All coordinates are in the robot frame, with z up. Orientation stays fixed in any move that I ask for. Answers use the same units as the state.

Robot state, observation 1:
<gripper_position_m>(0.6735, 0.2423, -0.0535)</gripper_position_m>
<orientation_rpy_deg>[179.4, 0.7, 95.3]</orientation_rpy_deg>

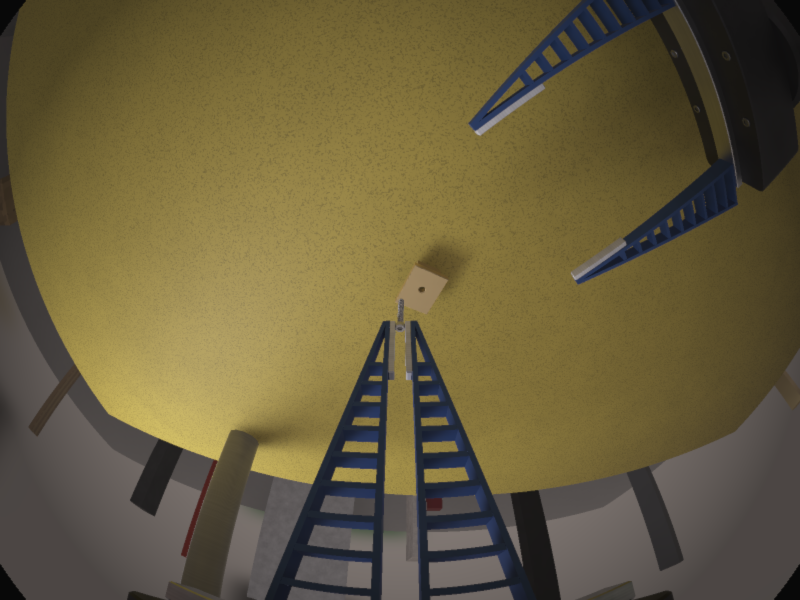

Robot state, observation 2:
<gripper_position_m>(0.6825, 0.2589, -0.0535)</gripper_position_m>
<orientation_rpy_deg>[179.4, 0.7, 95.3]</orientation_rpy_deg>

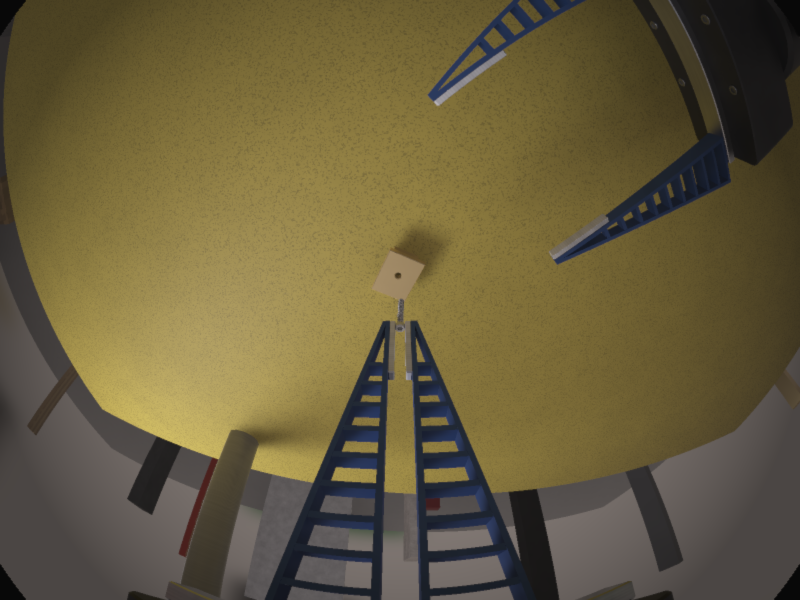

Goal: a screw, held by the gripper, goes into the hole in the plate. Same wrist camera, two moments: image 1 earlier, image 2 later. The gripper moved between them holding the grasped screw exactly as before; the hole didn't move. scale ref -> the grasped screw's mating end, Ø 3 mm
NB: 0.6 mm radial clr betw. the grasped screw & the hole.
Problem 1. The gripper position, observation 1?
(0.6735, 0.2423, -0.0535)

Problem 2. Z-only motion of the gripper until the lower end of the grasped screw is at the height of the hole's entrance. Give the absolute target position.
(0.6825, 0.2589, -0.0915)
